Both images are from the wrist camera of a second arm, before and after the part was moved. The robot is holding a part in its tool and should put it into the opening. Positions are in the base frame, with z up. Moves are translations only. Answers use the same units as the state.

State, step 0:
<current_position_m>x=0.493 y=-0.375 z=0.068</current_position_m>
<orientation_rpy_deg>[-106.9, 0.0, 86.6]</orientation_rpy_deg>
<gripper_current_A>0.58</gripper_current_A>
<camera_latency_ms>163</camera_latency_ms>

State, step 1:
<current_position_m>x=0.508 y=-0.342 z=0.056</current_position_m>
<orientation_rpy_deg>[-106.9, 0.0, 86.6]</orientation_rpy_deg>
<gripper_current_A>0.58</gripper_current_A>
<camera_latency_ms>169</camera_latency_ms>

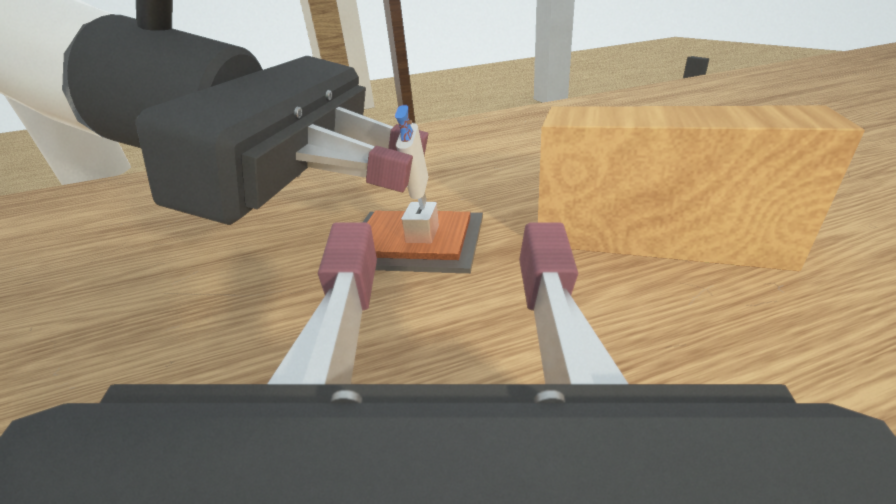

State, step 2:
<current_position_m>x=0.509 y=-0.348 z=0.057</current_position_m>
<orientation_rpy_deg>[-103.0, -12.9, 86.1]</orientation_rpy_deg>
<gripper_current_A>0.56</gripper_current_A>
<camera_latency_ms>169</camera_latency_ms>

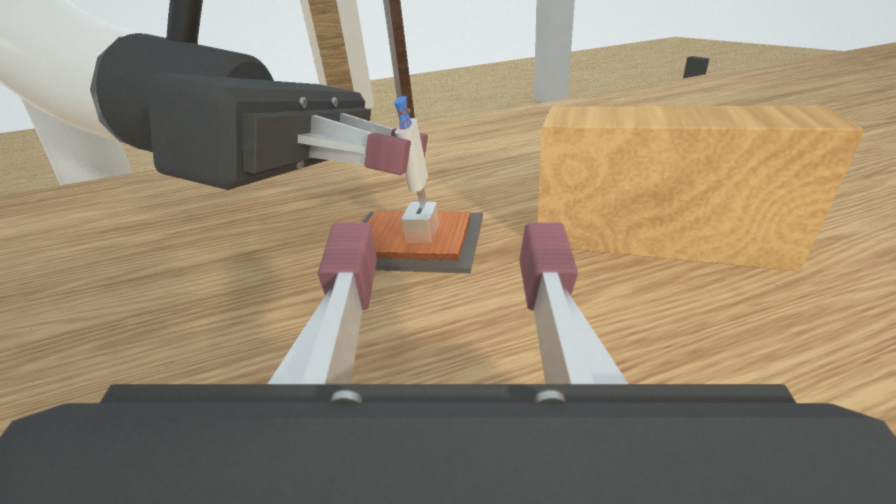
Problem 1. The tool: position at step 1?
x=0.508 y=-0.342 z=0.056
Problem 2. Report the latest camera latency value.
169 ms
